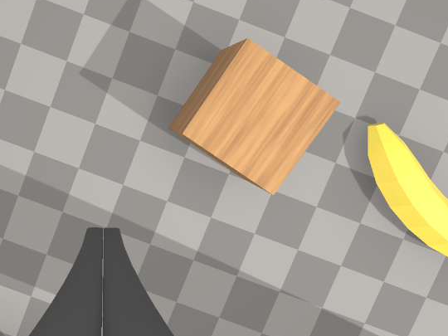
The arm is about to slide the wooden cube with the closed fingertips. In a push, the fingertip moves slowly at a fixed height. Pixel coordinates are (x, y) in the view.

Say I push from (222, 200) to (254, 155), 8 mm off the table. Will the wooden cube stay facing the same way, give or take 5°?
No
